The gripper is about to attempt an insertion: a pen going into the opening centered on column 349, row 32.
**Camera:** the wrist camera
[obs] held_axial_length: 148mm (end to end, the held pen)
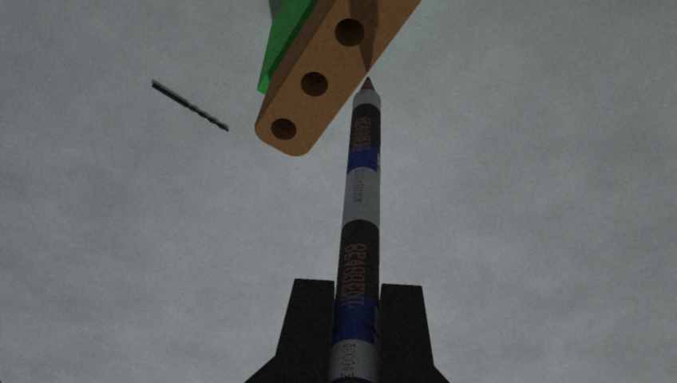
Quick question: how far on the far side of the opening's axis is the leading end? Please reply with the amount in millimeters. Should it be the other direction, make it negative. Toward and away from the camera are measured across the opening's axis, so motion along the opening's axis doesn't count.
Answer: 17
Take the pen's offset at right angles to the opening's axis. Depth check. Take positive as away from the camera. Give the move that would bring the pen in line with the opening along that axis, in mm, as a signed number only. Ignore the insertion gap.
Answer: -17
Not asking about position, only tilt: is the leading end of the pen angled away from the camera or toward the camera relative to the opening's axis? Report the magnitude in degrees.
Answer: 0 degrees
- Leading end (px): (368, 77)
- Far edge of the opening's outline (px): (348, 46)
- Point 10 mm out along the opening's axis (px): (347, 44)
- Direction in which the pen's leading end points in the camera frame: [0.07, -0.63, 0.77]
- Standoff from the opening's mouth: 1 mm
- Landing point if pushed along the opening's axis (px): (368, 76)
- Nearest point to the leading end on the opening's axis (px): (349, 33)
